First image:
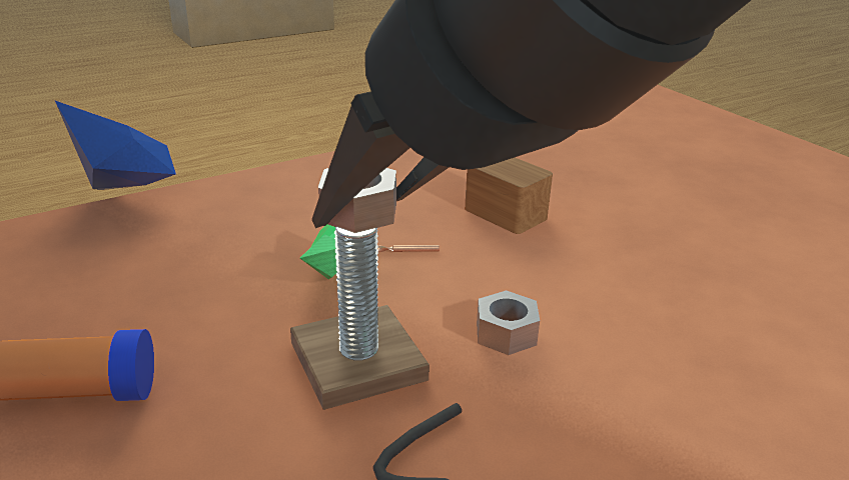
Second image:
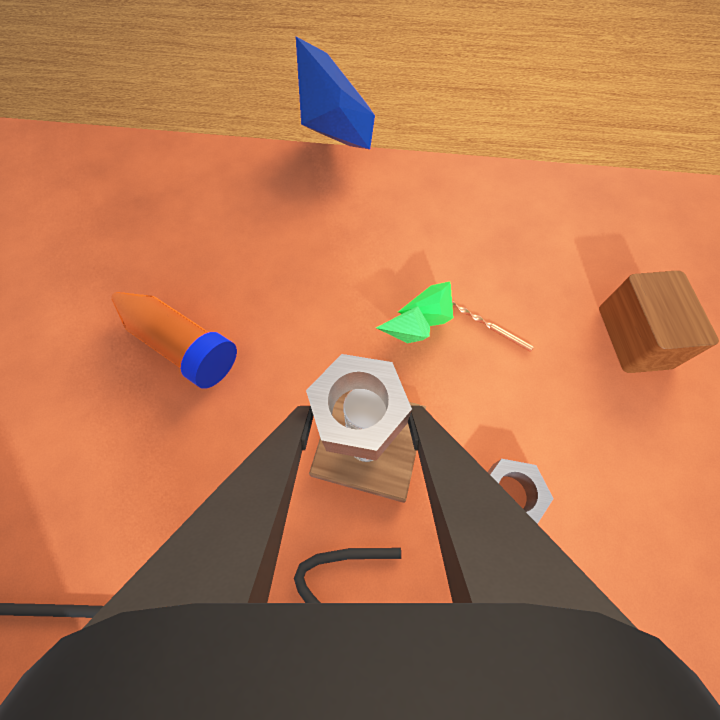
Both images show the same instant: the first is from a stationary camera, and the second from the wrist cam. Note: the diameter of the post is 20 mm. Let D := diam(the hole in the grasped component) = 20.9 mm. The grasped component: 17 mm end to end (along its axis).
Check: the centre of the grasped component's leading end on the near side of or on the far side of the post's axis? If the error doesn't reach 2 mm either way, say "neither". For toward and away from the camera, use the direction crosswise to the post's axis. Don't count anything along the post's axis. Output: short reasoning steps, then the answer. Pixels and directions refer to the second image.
The second image: bottom at (359, 414), post at (366, 406)
The first image: bottom at (359, 213), post at (356, 226)
Let g be the gap along the axis, d the offset away from the second image's camera, and s the offset to the right in the second image
s ≈ -2.8 mm
In the second image it looks -3.2 mm out along the axis: 0.31 g + 0.95 d + 0.03 s = -3.2
In the first image it looks 5.7 mm out along the axis: 0.87 g + 0.4 d + 0.28 s = 5.7
Solving: g = 10.5 mm, d = -6.7 mm
Answer: Near side
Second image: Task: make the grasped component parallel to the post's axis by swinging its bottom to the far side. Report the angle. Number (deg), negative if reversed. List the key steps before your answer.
Bottom at (359, 414)
10 mm back along its center line: (358, 406)
If it were straight, that would be at (359, 406)
The difference has a component of 0.2 px to the far side
At about 2.67 px/mm, that's 0.2 / 2.67 = 0.1 mm
Its back end leans asin(0.1 / 10) = 1° that way, so its bottom points to the near side
Answer: 1
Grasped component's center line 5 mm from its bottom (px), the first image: (359, 203)
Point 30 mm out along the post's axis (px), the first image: (354, 166)
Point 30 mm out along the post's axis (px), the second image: (366, 378)
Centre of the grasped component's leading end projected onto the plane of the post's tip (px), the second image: (359, 422)
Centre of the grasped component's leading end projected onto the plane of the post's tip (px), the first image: (359, 233)
